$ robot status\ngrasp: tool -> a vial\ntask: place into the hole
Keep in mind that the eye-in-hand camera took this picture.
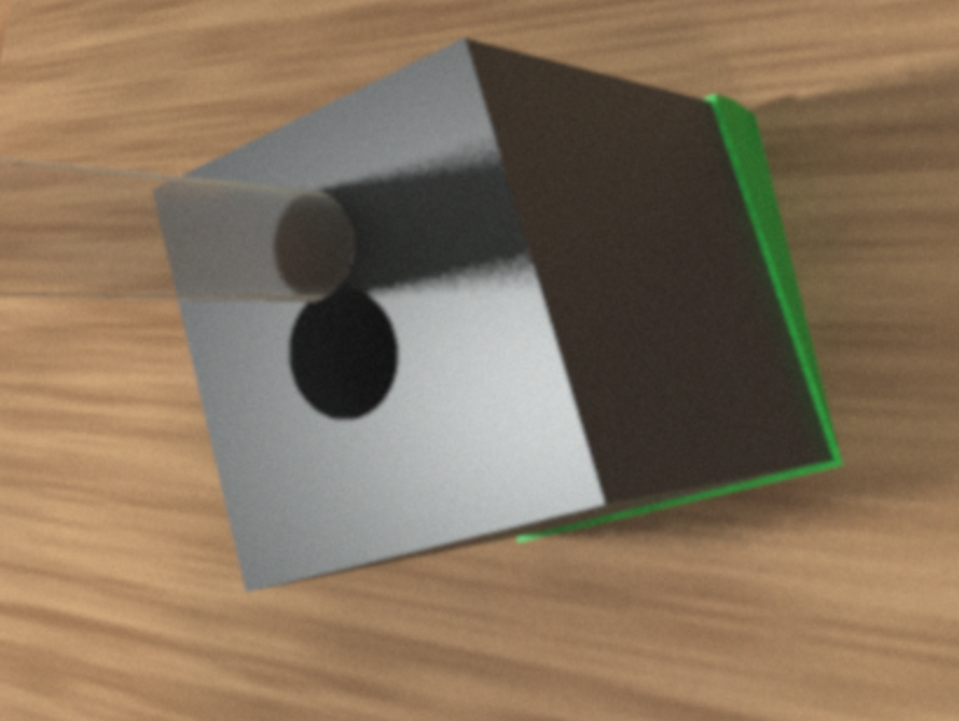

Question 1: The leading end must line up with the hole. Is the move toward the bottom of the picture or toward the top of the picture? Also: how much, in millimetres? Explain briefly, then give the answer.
Leading end at [312, 246], hole at [342, 353]
Gap along the axis ≈ 0.2 mm
Pushed straight in, it lands at [313, 246]
Its miss has a component of 106.8 px toward the top of the picture
Scale that way ≈ 10.81 px/mm
Offset = 106.8 / 10.81 = 9.9 mm
Final answer: 9.9 mm down

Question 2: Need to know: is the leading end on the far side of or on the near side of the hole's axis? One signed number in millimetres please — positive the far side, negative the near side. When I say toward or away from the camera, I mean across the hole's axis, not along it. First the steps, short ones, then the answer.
Leading end at [312, 246], hole at [342, 353]
Gap along the axis ≈ 0.2 mm
Pushed straight in, it lands at [313, 246]
Its miss has a component of 29.7 px to the far side
Scale that way ≈ 8.86 px/mm
Offset = 29.7 / 8.86 = 3.4 mm
Final answer: 3.4
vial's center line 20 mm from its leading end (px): [172, 237]
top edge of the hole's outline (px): [342, 286]
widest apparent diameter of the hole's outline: 134 px
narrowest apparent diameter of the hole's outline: 110 px
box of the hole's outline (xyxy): [288, 286, 398, 420]
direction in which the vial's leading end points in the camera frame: [0.68, 0.06, 0.73]
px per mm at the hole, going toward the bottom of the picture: 10.9
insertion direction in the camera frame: [0.68, 0.06, 0.73]
